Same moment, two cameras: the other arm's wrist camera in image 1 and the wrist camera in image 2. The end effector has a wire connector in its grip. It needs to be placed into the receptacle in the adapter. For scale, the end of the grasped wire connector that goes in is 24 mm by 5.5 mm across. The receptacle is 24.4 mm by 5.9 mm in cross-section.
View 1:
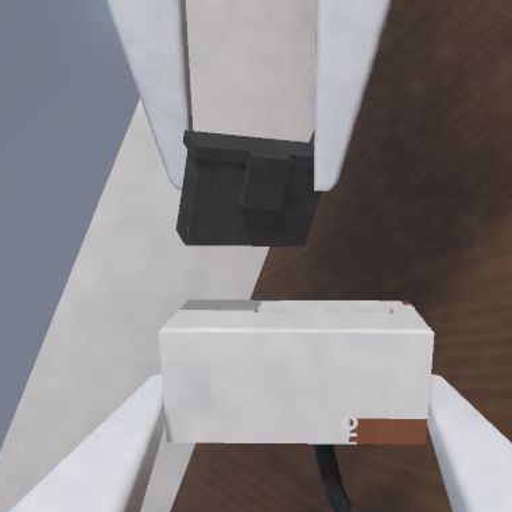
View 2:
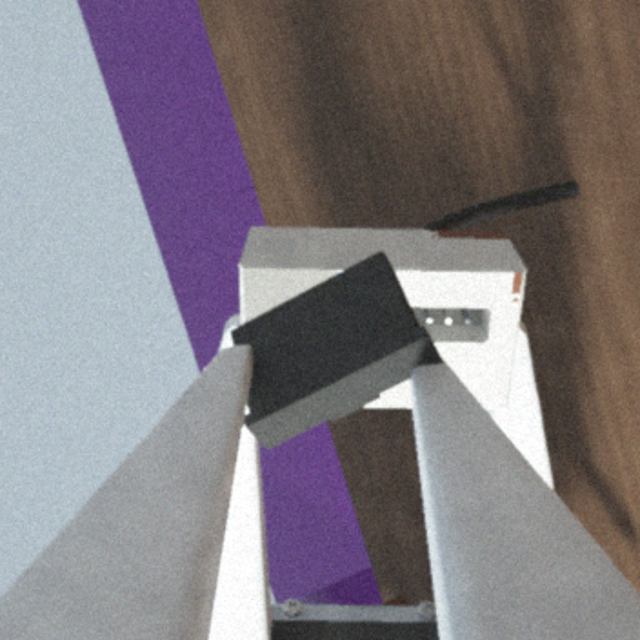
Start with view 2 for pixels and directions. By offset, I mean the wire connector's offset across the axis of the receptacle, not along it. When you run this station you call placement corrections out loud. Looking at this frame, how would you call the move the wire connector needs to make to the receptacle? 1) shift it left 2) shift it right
2
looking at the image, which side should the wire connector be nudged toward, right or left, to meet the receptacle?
right
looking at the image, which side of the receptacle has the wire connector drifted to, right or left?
left
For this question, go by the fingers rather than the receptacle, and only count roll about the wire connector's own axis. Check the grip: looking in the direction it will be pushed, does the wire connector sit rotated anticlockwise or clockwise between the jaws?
It sits rotated anticlockwise between the jaws.
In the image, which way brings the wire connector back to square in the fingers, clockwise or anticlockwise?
clockwise
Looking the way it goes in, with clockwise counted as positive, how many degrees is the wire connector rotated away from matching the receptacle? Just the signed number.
-28.7
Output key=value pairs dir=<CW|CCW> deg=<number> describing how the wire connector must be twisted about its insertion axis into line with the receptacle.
dir=CW deg=28.7
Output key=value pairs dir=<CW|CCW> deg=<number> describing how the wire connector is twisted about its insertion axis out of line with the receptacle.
dir=CCW deg=28.7
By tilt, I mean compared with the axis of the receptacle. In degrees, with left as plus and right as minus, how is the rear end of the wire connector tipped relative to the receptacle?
-12.9°
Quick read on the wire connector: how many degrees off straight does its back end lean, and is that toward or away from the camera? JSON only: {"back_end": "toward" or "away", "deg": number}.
{"back_end": "away", "deg": 22.6}
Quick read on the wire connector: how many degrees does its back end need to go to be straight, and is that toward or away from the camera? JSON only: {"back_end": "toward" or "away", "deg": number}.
{"back_end": "toward", "deg": 22.6}
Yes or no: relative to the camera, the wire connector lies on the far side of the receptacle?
No
